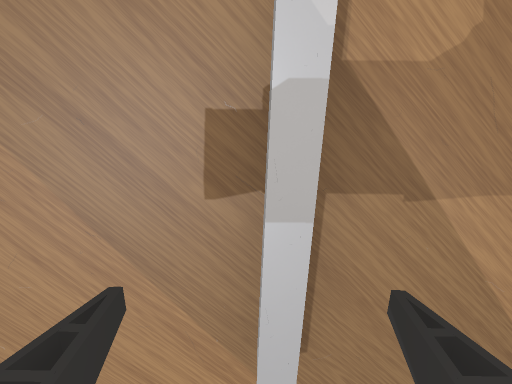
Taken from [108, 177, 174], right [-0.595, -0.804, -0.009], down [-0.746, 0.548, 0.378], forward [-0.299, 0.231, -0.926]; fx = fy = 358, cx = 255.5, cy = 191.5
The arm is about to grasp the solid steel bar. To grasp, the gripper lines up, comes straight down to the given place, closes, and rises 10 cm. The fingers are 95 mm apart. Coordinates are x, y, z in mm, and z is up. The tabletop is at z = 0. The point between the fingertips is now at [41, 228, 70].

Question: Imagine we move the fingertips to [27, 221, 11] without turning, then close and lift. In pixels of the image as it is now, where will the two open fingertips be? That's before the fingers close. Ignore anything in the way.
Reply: [193, 236] and [376, 238]

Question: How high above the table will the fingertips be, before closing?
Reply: 11 mm

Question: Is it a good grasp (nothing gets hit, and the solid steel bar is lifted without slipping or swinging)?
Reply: Yes.

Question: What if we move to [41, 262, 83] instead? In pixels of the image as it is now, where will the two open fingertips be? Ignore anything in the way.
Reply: [40, 371] and [315, 375]

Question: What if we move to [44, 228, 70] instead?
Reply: [117, 293] and [384, 296]

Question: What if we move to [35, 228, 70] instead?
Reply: [134, 307] and [396, 311]
